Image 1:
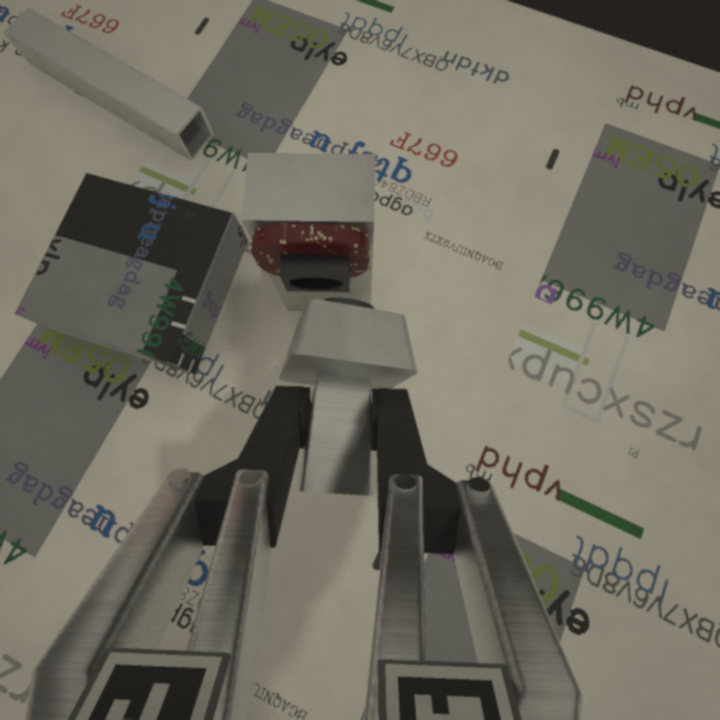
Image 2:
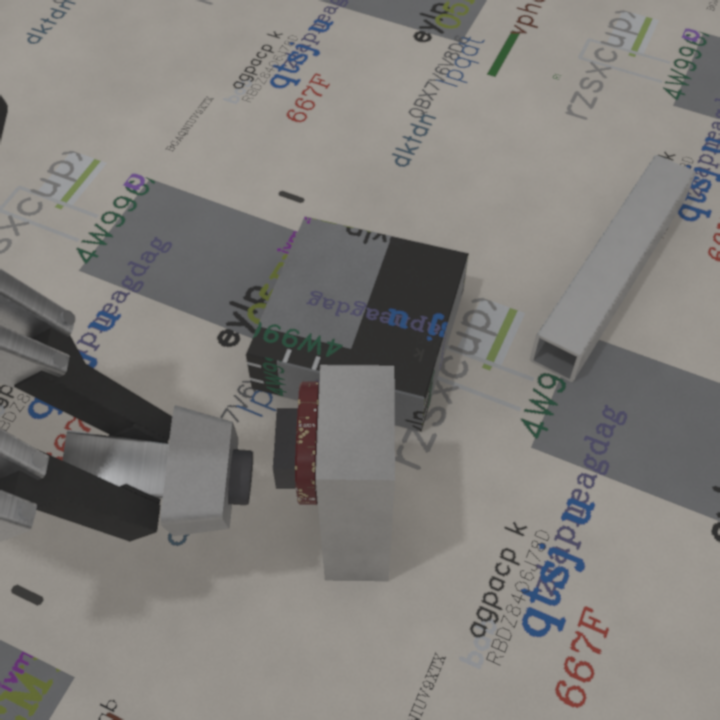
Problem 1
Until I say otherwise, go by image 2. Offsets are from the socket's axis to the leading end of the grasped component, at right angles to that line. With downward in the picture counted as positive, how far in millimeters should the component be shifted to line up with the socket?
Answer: -9.3 mm
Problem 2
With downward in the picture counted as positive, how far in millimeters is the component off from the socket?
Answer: +9.3 mm
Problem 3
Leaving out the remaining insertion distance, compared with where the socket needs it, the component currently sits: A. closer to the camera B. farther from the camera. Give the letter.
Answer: A
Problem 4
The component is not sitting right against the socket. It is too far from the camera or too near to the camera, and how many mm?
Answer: Too near to the camera, by 5.7 mm.
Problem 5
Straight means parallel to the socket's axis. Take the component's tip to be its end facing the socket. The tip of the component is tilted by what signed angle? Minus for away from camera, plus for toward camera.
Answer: -2°
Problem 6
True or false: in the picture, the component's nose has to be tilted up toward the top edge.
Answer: True
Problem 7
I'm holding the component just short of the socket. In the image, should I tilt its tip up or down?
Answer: Up
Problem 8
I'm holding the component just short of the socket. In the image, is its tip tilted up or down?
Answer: Down
